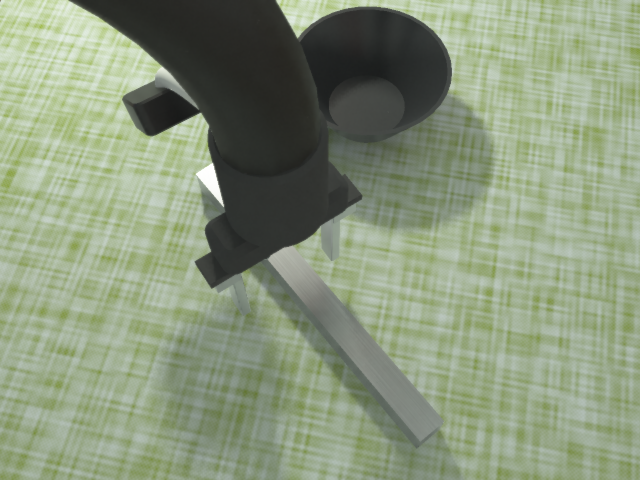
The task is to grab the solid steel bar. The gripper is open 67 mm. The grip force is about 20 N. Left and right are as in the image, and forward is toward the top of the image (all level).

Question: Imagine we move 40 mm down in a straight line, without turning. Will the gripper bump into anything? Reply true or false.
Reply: true
